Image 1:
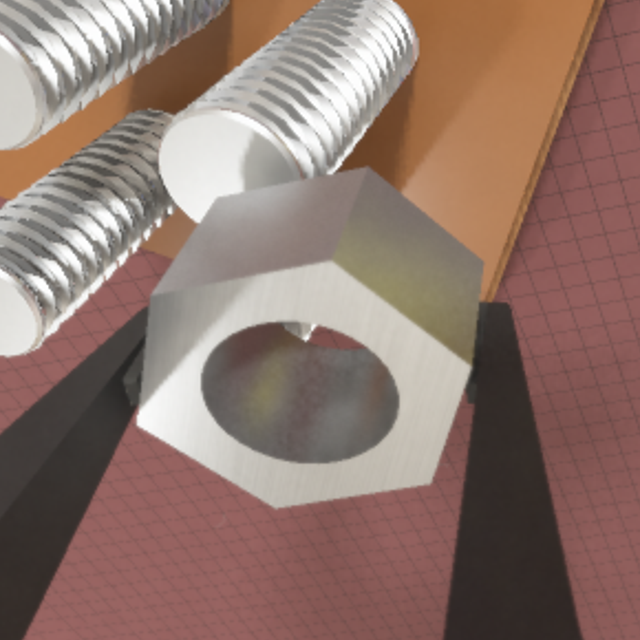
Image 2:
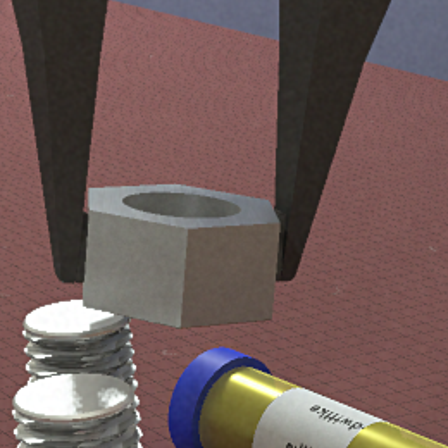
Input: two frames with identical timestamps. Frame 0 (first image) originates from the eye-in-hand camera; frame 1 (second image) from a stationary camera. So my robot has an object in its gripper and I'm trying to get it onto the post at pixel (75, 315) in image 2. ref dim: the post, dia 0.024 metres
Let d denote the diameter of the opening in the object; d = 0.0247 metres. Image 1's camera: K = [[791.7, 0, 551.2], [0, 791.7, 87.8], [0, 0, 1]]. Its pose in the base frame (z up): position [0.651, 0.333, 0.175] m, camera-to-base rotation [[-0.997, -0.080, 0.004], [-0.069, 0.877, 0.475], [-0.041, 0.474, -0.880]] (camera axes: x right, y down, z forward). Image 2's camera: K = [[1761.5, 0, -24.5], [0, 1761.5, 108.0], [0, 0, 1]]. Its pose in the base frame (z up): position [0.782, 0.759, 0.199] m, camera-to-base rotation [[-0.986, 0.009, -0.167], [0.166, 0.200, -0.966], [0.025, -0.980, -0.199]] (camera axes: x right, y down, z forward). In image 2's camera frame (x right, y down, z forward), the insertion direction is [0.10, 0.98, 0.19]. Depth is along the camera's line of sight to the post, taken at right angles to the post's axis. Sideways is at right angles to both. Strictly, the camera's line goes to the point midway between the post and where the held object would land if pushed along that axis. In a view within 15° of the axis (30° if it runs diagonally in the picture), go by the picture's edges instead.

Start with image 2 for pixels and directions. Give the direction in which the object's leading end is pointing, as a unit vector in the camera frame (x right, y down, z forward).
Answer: [-0.06, 0.99, 0.16]

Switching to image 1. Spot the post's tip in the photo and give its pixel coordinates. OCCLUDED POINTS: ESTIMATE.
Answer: (227, 179)

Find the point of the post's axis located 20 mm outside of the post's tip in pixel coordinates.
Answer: (145, 264)

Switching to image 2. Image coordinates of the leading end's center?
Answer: (174, 299)

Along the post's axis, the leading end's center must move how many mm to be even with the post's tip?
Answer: 4.5 mm

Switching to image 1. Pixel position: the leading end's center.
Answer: (339, 287)

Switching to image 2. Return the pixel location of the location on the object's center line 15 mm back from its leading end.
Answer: (179, 230)

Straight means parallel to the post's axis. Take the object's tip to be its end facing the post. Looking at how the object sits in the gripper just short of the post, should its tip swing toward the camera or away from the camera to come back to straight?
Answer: Its tip should swing 2.4° away from the camera.

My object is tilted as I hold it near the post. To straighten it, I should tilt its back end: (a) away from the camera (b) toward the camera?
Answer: b

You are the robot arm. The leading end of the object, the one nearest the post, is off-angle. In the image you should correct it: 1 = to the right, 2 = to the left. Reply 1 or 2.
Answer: 1

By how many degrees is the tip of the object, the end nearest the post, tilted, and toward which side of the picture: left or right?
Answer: 8.8° to the left

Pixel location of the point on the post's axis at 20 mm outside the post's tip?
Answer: (67, 226)

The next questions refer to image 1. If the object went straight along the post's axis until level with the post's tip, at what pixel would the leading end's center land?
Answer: (351, 268)

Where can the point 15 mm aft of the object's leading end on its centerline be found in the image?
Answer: (312, 363)

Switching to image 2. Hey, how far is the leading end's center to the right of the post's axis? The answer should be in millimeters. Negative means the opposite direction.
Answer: 21.0

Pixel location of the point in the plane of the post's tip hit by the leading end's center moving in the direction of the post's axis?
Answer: (175, 320)

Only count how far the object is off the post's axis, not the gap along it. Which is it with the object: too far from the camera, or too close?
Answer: Too close to the camera, 8.4 mm.

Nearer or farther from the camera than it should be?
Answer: nearer
